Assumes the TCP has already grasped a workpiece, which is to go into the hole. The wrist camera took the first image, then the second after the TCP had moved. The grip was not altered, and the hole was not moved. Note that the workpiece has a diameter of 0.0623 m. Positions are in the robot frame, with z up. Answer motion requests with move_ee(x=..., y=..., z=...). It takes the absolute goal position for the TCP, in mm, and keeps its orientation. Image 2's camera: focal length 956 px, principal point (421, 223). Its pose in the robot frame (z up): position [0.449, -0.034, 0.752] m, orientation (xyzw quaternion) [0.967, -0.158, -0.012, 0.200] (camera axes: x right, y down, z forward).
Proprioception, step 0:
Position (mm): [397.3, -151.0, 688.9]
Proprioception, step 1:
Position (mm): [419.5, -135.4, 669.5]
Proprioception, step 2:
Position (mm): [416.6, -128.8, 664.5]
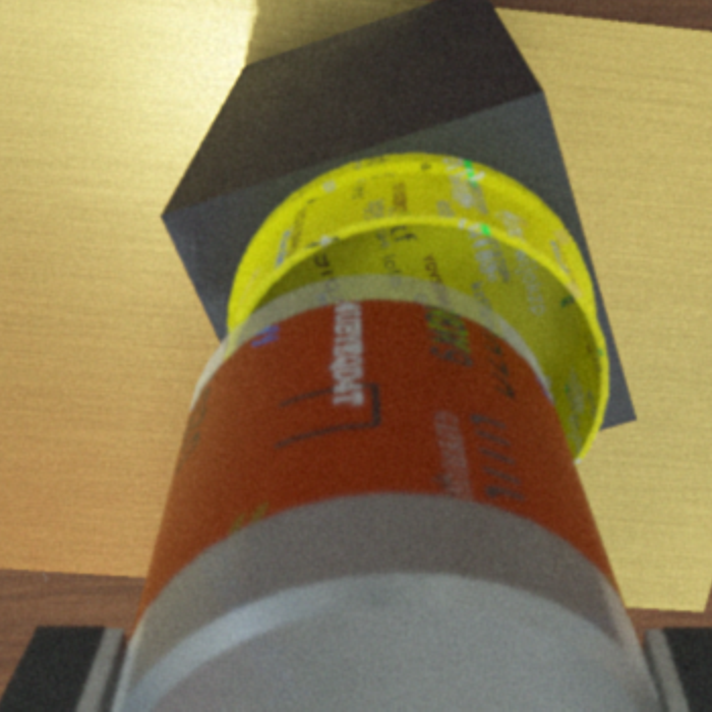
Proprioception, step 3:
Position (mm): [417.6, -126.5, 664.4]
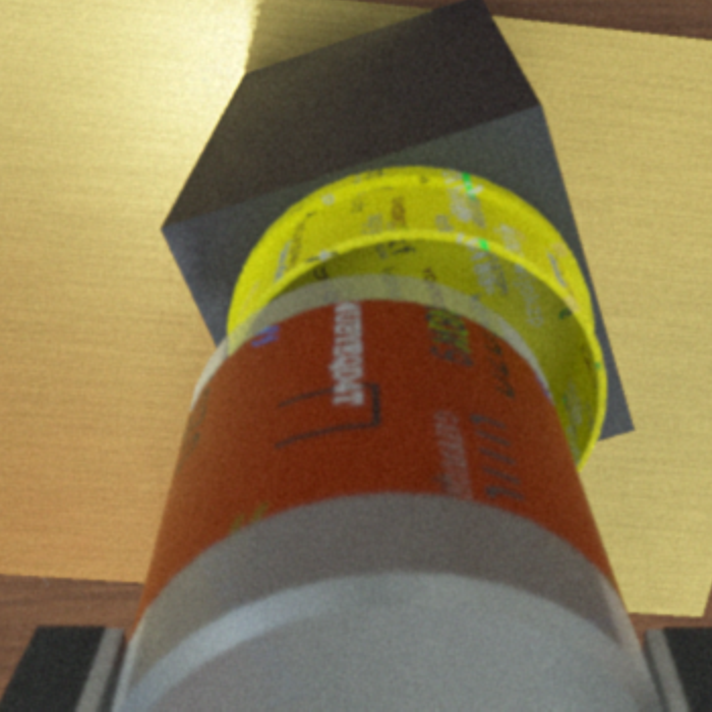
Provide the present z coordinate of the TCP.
664.4 mm
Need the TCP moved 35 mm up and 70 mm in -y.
move_ee(x=417.6, y=-196.5, z=699.4)
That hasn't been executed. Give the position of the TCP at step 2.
[416.6, -128.8, 664.5]
